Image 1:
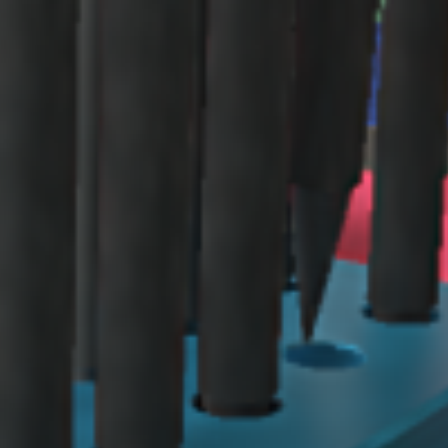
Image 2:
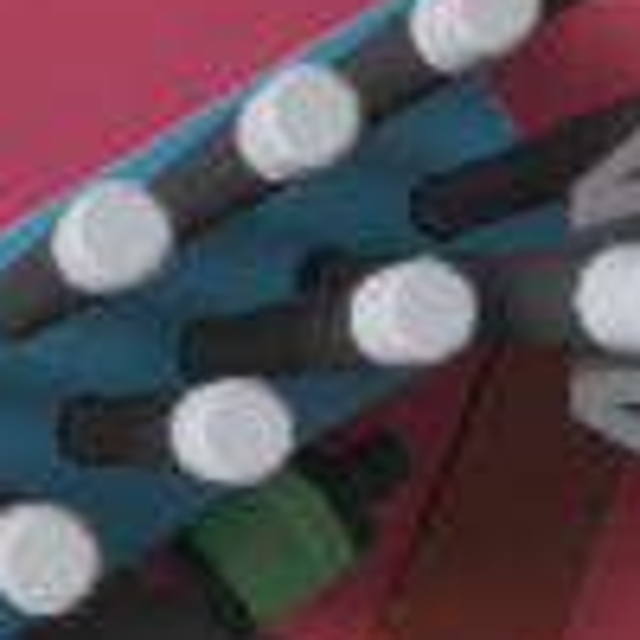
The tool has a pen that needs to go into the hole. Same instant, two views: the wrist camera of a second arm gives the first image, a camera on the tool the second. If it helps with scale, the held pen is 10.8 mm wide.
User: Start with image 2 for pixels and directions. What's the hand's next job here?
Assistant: Tilt the pen's tail end 5° toward the top of the picture, pivoting on its leading end. Move the pen 1 mm toward the top of the picture and 4 mm further from the camera. Then push it straight in.
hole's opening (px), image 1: [324, 355]
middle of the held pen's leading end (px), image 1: [306, 341]
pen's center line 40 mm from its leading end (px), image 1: [333, 62]
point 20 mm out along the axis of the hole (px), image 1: [331, 217]
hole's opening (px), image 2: [329, 279]
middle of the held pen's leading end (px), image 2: [311, 288]
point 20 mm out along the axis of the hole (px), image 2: [364, 268]
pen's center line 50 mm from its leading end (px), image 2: [407, 291]
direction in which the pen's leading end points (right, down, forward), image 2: [-0.24, -0.07, 0.97]
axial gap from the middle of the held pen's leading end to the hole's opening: 3 mm
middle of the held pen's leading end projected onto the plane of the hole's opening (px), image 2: [306, 290]
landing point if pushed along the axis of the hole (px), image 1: [305, 362]

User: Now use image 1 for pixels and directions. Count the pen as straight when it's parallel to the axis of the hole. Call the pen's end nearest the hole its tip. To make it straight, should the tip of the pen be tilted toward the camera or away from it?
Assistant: The tip should be tilted 4° toward the camera.

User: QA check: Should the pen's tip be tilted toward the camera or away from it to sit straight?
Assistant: The tip should be tilted 4° toward the camera.

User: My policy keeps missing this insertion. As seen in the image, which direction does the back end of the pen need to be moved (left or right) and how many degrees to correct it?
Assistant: Left, 3 degrees

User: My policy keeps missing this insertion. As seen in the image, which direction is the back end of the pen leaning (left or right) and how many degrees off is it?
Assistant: Right, 3 degrees
